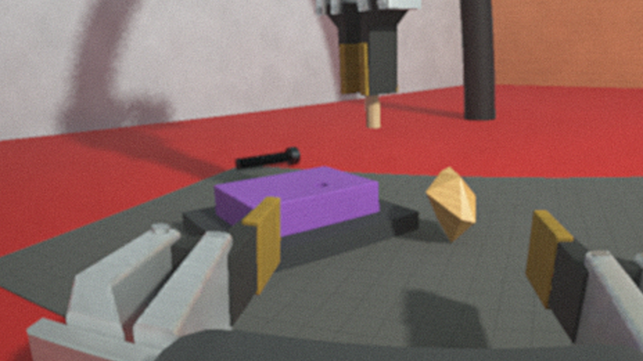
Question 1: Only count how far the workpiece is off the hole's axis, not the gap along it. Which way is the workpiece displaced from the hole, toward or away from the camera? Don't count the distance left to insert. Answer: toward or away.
away

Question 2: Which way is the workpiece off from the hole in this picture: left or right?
right
